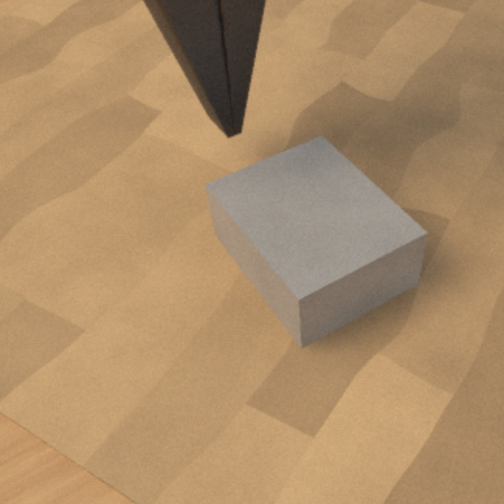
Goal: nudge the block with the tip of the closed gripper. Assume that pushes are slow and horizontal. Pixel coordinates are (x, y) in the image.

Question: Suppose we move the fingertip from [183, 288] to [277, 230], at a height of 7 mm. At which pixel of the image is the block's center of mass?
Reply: [312, 234]

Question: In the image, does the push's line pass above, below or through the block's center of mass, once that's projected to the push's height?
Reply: Above it

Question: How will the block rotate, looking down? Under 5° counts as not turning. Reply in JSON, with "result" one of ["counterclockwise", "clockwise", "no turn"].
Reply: {"result": "clockwise"}
